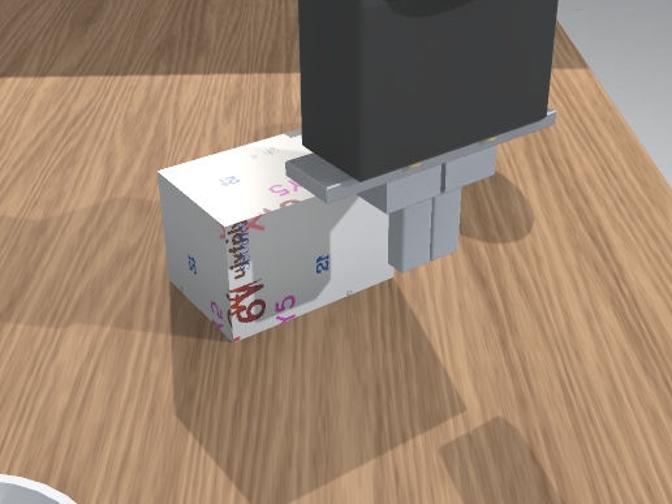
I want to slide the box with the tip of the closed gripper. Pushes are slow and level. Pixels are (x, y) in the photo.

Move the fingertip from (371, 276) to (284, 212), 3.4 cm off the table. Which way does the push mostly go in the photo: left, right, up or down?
left

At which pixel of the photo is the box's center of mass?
(279, 225)

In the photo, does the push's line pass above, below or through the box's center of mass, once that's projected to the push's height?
Through it

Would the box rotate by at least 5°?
No.
